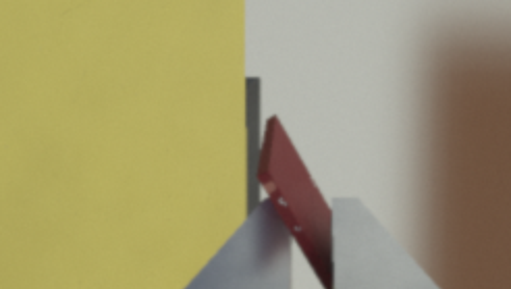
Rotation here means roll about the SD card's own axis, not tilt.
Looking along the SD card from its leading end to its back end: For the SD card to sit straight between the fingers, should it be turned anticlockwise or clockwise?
Anticlockwise
